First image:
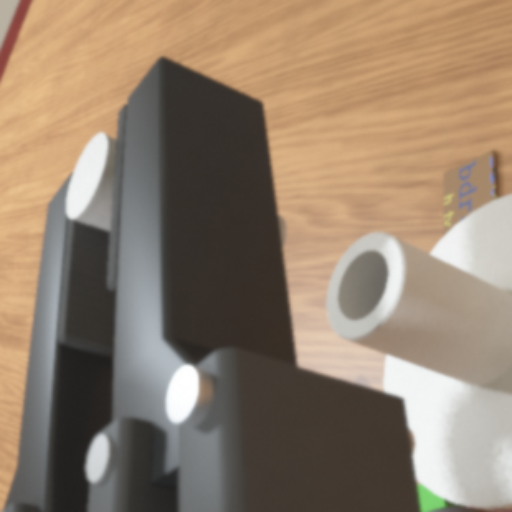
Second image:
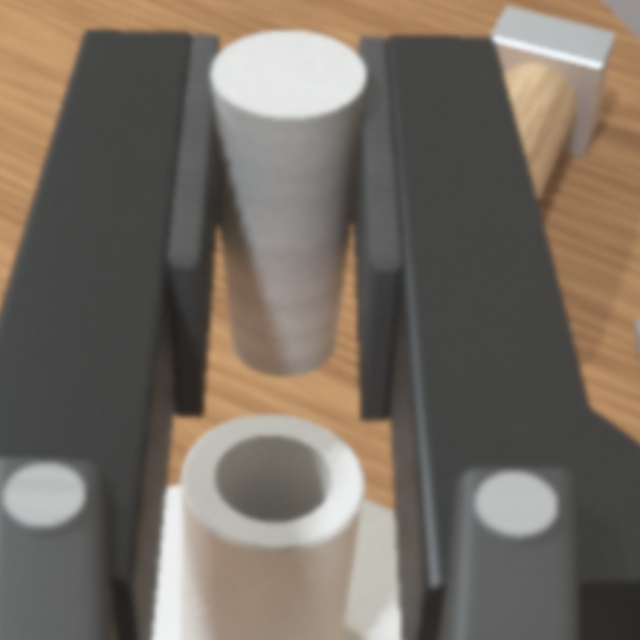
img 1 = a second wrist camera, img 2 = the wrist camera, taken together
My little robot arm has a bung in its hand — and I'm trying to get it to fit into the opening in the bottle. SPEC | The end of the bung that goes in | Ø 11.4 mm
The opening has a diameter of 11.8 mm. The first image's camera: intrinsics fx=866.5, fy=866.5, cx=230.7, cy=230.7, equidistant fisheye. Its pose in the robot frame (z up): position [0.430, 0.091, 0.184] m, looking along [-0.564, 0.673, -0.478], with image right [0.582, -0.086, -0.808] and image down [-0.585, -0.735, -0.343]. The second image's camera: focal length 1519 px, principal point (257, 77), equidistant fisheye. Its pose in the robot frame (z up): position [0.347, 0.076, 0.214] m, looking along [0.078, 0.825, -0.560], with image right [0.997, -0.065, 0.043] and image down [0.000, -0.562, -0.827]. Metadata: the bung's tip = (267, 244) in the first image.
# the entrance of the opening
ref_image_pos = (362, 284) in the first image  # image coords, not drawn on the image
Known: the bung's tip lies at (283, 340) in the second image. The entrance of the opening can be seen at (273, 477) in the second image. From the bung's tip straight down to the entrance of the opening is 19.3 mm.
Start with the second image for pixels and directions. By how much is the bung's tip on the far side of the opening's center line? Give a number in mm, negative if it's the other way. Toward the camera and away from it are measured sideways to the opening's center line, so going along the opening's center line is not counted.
0.0
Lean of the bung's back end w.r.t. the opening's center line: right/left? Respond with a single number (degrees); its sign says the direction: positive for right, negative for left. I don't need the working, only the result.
-2
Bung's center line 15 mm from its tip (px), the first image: (179, 210)
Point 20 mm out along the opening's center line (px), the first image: (263, 242)
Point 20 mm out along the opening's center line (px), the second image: (284, 334)
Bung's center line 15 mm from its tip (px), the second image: (286, 213)
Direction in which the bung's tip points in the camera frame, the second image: [0.00, 0.82, 0.57]
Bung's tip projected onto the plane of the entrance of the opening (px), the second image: (272, 477)
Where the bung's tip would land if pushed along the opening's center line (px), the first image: (362, 284)
